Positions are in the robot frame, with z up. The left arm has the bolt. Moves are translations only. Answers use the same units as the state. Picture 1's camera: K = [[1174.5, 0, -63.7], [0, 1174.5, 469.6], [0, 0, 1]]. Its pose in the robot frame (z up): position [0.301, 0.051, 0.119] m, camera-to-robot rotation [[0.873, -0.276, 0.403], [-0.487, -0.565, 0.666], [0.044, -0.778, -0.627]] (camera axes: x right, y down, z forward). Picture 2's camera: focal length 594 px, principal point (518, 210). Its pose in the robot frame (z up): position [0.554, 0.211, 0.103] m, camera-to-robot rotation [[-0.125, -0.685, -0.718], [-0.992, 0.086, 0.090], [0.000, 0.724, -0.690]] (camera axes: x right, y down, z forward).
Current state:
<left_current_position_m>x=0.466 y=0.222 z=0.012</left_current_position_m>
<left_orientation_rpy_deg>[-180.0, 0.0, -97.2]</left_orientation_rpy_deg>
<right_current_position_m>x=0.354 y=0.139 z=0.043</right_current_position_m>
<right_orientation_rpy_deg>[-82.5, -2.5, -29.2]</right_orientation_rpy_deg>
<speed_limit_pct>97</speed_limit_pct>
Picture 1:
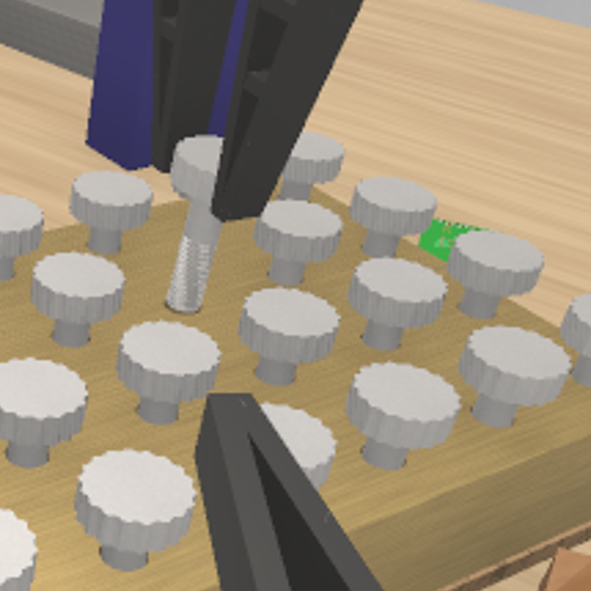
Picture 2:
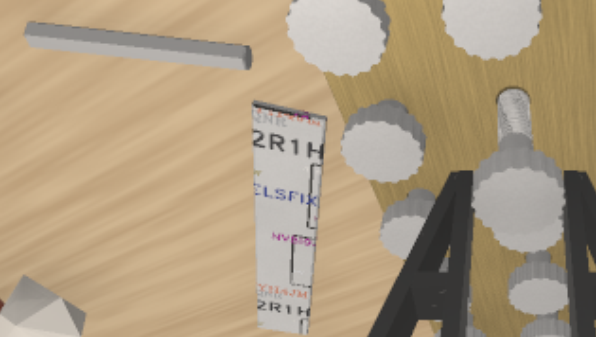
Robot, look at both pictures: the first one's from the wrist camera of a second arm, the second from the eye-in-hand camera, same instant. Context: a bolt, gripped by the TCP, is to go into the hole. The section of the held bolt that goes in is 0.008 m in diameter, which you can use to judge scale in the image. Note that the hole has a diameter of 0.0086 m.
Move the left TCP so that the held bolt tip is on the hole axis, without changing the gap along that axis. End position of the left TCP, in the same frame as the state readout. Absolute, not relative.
x=0.466 y=0.222 z=0.012
